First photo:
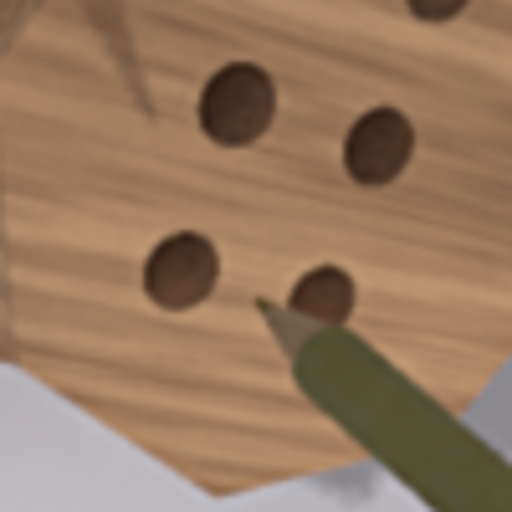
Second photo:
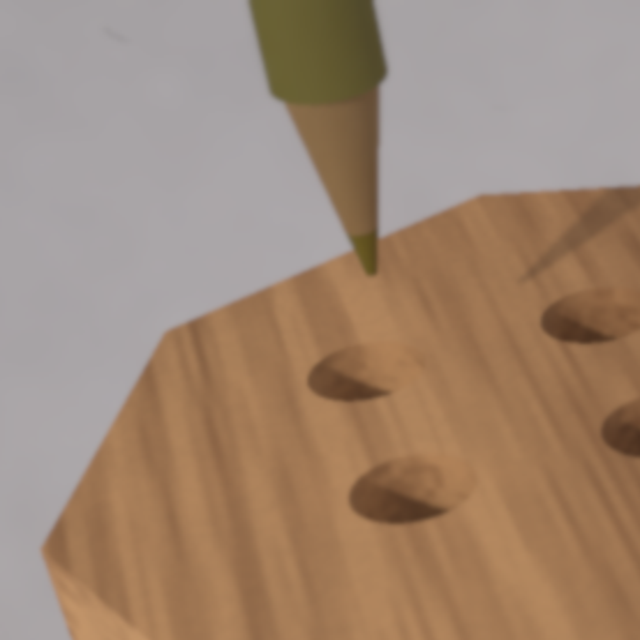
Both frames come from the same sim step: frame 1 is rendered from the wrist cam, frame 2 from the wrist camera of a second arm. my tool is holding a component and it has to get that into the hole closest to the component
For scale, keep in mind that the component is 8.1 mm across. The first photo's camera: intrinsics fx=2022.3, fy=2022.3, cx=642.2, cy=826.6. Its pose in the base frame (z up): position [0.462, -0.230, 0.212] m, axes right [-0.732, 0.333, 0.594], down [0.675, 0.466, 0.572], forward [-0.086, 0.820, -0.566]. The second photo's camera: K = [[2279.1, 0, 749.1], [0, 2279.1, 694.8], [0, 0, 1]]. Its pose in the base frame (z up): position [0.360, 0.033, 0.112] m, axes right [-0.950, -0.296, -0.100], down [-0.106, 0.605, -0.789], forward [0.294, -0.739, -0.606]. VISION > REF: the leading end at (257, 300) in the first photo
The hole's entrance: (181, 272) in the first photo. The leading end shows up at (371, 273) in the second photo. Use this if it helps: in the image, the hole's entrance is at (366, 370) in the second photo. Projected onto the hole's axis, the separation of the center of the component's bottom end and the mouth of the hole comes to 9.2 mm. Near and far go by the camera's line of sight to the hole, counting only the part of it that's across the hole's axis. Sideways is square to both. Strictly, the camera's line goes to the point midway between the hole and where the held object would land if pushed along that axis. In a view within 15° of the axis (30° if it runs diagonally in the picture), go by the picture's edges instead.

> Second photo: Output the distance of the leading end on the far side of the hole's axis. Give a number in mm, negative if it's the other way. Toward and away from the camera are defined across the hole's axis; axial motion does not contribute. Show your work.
The second photo: leading end at (371, 273), hole at (366, 370)
The first photo: leading end at (257, 300), hole at (181, 272)
Let g be the gap along the axis, d the offset away from the second photo's camera, and s the offset to the right in the second photo
s ≈ 1.9 mm
In the second photo it looks 6.6 mm out along the axis: 0.88 g + 0.47 d = 6.6
In the first photo it looks 7.4 mm out along the axis: 0.59 g - 0.75 d - 0.29 s = 7.4
Solving: g = 9.3 mm, d = -3.3 mm
=> -3.3
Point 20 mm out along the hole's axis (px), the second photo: (308, 118)
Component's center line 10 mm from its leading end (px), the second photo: (342, 142)
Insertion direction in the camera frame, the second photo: [0.10, 0.79, 0.61]
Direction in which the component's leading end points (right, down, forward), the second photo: [0.10, 0.79, 0.61]
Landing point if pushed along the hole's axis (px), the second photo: (396, 386)
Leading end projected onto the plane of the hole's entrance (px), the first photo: (214, 263)
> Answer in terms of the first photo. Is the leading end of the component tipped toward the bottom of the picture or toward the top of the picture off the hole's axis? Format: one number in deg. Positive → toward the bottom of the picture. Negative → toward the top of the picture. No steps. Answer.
0
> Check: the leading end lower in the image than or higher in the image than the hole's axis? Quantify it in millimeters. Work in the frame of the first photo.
Higher, 3.0 mm
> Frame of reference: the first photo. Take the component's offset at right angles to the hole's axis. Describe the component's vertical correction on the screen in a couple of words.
Move it down
